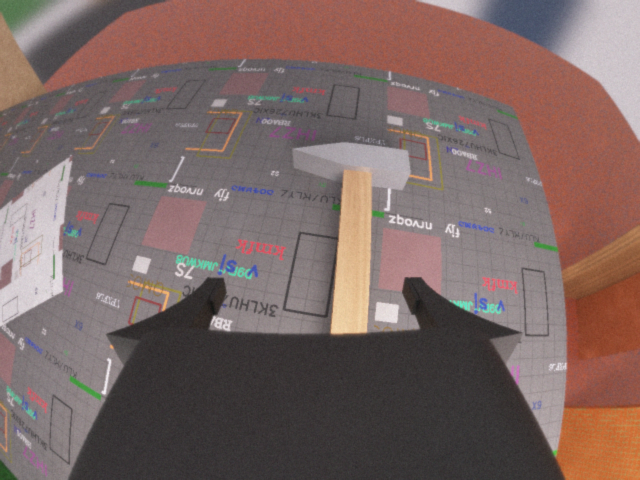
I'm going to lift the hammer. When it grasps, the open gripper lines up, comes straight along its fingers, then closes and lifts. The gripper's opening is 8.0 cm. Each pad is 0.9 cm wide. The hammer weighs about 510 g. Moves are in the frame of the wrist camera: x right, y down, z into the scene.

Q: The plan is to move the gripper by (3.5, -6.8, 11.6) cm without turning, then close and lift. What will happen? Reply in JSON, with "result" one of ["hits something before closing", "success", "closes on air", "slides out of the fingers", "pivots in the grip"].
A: {"result": "success"}
